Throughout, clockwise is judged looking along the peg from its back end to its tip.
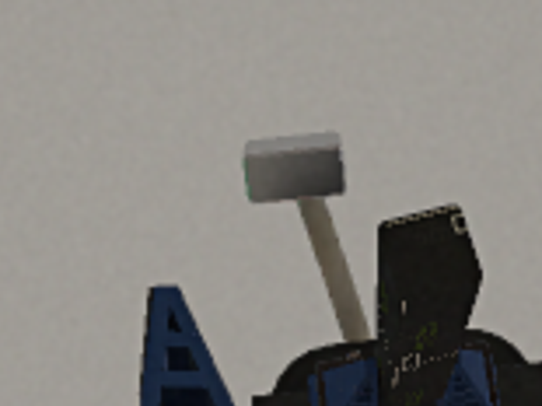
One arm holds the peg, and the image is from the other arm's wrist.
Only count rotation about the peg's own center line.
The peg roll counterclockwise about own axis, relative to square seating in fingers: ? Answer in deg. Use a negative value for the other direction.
-8
